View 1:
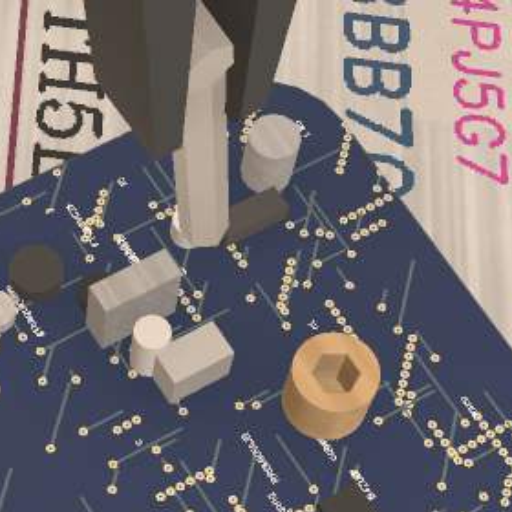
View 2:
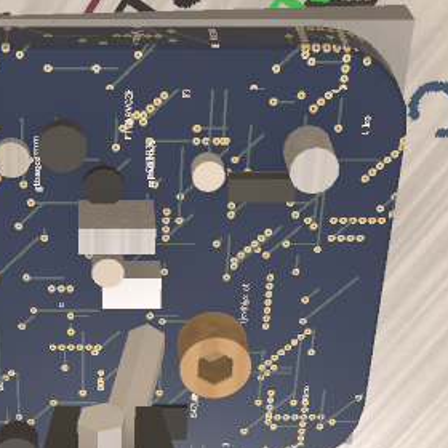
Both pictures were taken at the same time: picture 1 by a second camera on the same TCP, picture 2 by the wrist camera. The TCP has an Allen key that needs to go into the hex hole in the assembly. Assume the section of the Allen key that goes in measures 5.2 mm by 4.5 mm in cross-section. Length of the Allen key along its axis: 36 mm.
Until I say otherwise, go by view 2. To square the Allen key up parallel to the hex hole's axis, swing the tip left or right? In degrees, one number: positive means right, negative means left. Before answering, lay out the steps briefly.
Tip at (147, 339)
20 mm back along its center line: (122, 432)
If it were straight, that would be at (153, 430)
The difference has a component of 31.7 px left
At about 8.7 px/mm, that's 31.7 / 8.7 = 3.6 mm
Its tail end leans asin(3.6 / 20) = 10° that way, so its tip points right
So: -10
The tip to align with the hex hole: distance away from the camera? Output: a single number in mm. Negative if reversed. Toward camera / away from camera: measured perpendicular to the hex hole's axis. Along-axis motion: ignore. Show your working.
View 2: tip at (147, 339), hex hole at (215, 368)
View 1: tip at (204, 228), hex hole at (336, 371)
Let g be the gap along the axis, d the offset away from view 2's camera, and s the offset to the right in view 2
s ≈ -8.7 mm
In view 2 it looks -4.9 mm out along the axis: 0.54 g + 0.84 d + 0.03 s = -4.9
In view 1 it looks 8.8 mm out along the axis: 0.5 g - 0.41 d + 0.76 s = 8.8
Solving: g = 17.2 mm, d = -16.6 mm
So: 16.6
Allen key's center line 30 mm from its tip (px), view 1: (195, 67)
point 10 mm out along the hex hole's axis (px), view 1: (354, 327)
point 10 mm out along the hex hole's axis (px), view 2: (221, 407)
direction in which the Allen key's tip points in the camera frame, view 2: [0.18, -0.62, 0.77]
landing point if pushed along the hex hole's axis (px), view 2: (142, 275)
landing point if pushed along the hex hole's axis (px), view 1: (187, 311)
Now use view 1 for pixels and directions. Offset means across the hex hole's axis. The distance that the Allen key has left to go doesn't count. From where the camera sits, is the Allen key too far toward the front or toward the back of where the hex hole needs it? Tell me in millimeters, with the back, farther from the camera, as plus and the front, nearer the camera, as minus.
+2.1 mm
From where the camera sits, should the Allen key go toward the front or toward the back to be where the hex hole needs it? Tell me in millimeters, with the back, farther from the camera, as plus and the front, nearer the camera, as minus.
-2.1 mm
